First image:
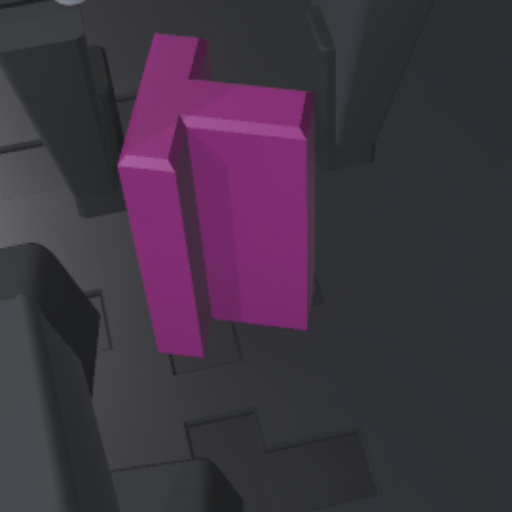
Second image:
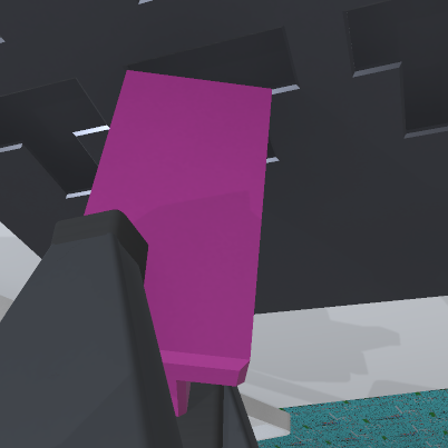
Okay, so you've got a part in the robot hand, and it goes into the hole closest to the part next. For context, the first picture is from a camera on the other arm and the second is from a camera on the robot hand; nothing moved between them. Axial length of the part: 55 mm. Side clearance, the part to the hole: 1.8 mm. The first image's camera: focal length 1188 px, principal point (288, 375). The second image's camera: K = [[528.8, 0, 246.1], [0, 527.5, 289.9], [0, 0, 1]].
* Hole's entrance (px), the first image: (237, 291)
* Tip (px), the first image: (241, 304)
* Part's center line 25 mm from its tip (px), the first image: (234, 223)
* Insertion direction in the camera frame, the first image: [0.02, 0.51, 0.86]
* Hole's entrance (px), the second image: (226, 113)
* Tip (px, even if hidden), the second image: (199, 129)
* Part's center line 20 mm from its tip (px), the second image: (186, 207)
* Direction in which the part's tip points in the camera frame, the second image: [0.08, -0.86, 0.50]
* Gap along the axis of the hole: 3.6 mm
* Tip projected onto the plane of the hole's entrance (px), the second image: (201, 117)
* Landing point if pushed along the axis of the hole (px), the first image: (242, 314)
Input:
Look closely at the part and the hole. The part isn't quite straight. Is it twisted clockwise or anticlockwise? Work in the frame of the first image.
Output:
clockwise
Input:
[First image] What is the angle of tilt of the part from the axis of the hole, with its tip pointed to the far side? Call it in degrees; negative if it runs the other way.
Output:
1.7
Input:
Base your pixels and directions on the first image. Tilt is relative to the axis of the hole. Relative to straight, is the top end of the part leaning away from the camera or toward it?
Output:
It leans 1.7 degrees toward the camera.
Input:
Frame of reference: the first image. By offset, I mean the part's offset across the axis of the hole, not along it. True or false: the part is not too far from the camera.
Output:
True
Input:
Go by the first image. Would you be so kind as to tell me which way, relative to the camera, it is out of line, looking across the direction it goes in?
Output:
Toward the camera
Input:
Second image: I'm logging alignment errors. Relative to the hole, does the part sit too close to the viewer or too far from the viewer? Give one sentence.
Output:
It sits too far from the viewer.
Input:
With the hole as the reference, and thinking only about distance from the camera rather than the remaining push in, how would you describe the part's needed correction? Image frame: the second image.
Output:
Closer to the camera
